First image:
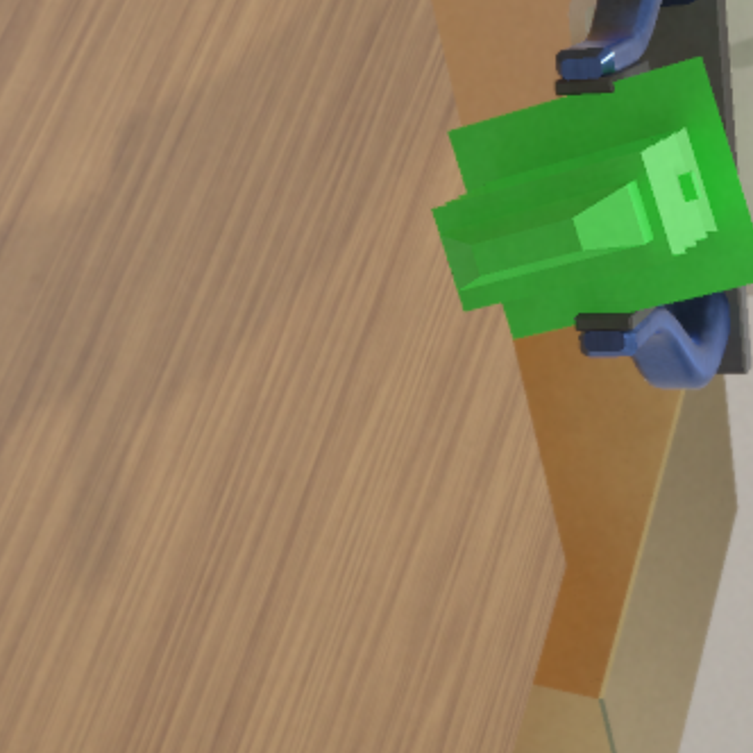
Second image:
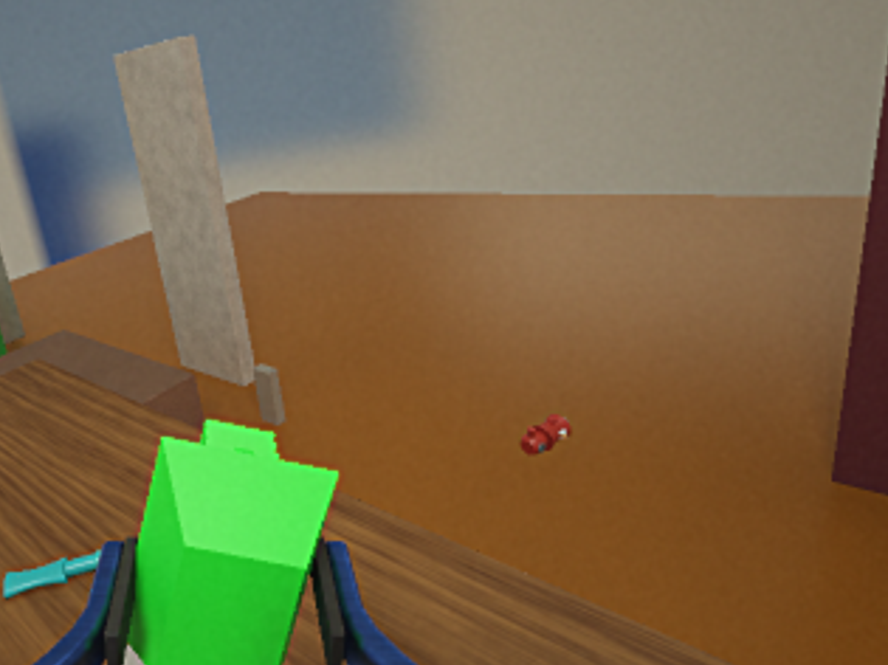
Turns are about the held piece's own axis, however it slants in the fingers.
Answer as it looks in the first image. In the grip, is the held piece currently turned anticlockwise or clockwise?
Anticlockwise
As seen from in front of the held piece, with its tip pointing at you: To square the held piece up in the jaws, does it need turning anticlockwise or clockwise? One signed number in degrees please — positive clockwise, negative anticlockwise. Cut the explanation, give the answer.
13
